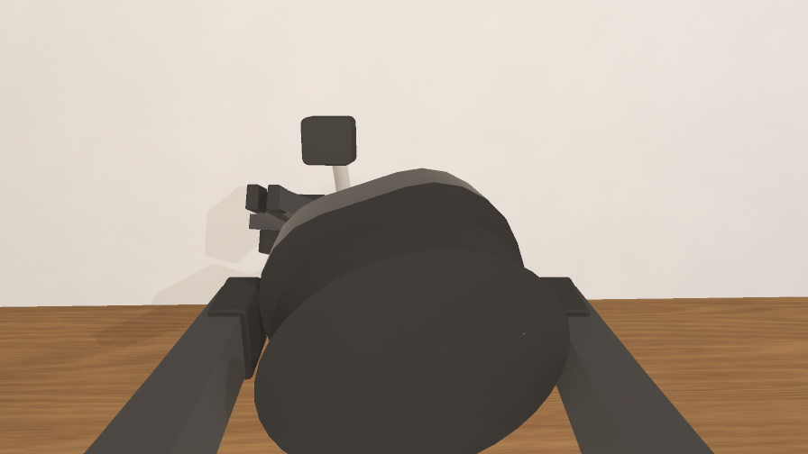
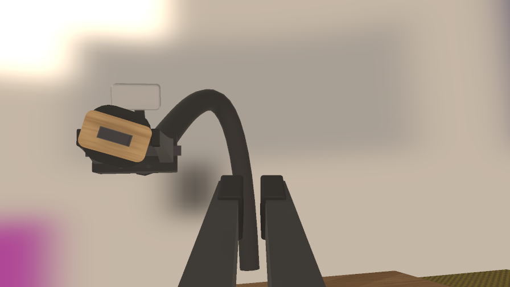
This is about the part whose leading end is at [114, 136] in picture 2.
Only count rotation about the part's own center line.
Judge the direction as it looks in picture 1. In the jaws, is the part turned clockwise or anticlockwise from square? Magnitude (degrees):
18° anticlockwise
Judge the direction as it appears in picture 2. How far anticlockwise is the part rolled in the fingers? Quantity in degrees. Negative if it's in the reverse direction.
-18
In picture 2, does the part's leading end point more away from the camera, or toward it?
Toward
